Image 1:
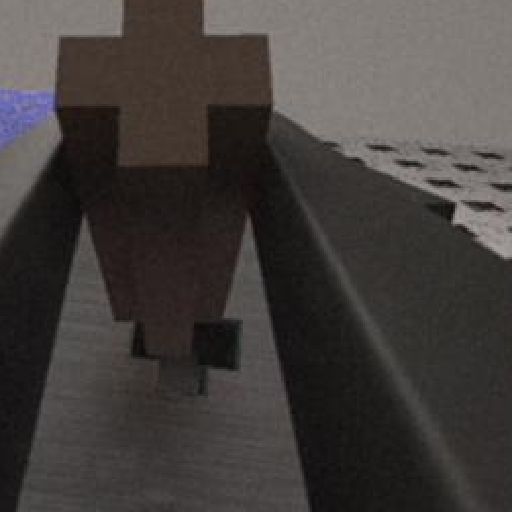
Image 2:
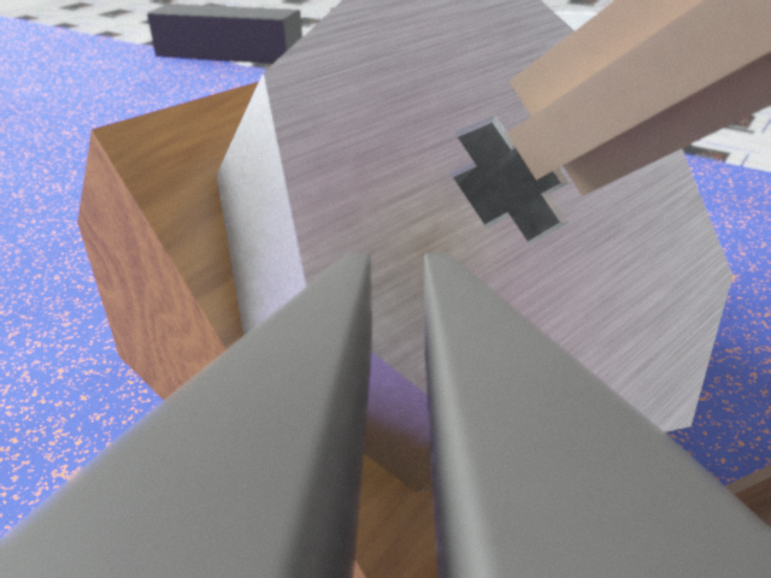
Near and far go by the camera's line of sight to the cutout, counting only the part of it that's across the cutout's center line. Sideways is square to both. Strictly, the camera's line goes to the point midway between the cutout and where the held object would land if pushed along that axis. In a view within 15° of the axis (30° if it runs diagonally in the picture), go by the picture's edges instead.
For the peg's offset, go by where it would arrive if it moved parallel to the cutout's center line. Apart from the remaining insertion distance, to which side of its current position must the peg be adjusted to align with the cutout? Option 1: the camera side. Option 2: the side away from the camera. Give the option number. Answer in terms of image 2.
2
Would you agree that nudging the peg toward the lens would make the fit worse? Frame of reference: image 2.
Yes
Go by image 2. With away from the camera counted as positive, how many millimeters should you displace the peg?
5.1 mm
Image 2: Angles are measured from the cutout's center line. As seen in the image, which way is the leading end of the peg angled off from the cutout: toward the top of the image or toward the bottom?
top
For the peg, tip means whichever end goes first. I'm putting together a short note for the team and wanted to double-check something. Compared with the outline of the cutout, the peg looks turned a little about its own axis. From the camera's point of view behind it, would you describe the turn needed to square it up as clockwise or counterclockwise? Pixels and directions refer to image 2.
Clockwise
